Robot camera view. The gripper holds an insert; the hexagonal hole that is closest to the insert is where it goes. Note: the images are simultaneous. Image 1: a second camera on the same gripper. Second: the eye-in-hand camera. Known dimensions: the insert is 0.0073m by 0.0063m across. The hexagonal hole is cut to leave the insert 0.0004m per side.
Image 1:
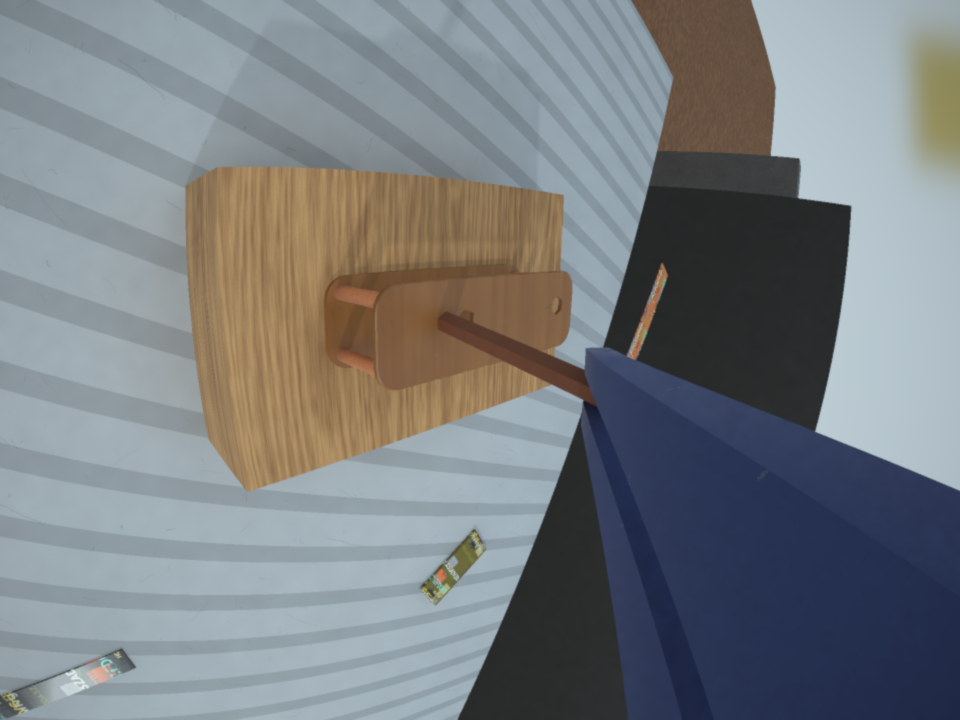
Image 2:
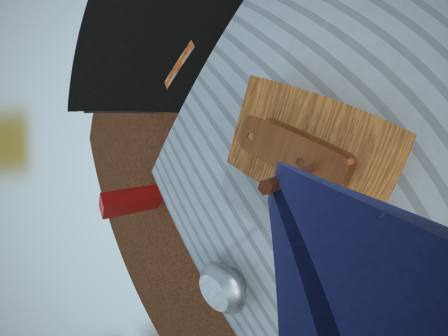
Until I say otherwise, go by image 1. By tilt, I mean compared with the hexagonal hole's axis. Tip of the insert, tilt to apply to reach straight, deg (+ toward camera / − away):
7°

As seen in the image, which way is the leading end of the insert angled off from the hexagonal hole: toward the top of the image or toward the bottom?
top

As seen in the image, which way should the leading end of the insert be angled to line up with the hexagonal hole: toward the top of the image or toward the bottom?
bottom

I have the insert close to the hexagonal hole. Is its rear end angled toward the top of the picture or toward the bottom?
Bottom

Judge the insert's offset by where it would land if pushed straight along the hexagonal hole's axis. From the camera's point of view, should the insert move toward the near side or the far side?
Toward the far side.

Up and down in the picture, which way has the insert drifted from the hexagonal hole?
Down

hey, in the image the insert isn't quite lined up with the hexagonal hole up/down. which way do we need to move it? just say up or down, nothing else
up
